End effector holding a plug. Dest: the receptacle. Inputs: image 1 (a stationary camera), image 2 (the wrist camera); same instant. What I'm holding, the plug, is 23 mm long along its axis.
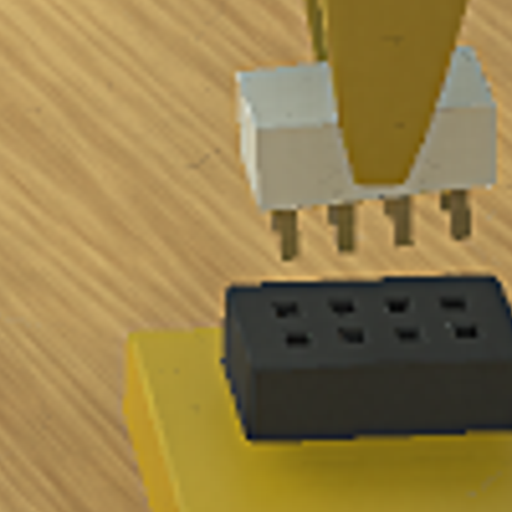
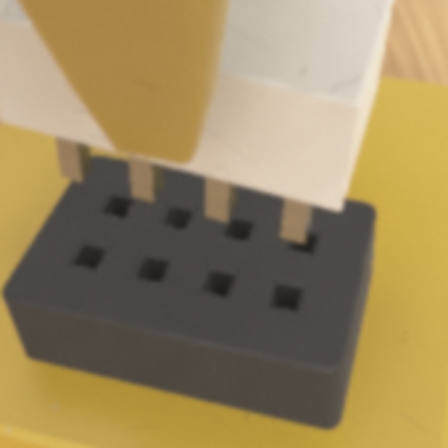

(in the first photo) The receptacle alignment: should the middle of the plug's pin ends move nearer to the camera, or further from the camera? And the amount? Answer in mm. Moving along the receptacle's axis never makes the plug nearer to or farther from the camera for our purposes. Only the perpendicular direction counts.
0.4 mm nearer
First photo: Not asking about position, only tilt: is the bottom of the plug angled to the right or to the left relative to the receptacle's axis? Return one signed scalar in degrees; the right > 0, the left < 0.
6
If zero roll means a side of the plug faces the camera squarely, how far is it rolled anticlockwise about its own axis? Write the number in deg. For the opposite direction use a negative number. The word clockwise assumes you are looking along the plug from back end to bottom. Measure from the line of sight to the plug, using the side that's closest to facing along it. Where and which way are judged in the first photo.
9
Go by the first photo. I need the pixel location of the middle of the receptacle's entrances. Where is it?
(376, 319)
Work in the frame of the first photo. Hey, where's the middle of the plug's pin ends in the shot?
(370, 231)
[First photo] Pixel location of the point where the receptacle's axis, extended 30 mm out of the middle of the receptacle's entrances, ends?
(392, 130)
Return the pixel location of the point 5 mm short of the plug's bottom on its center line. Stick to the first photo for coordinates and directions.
(369, 199)
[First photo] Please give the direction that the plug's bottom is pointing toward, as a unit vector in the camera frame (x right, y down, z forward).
[0.07, 0.81, 0.58]
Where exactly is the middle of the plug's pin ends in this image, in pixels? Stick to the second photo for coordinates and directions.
(197, 173)
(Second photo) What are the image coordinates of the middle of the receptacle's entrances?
(196, 246)
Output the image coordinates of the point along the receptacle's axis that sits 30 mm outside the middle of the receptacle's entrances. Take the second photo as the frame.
(167, 45)
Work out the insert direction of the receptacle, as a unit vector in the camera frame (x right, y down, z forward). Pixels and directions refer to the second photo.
[0.02, 0.79, 0.61]
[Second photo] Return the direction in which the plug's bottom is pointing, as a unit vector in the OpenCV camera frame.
[-0.07, 0.77, 0.63]
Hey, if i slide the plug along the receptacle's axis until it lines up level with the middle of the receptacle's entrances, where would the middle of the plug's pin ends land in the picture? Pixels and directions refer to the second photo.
(208, 255)
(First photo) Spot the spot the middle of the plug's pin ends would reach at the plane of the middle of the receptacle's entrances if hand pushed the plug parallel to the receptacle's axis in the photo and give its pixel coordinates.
(363, 316)
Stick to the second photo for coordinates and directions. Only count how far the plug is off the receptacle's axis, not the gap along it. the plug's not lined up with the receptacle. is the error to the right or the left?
to the right
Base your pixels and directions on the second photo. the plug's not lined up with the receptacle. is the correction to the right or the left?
to the left
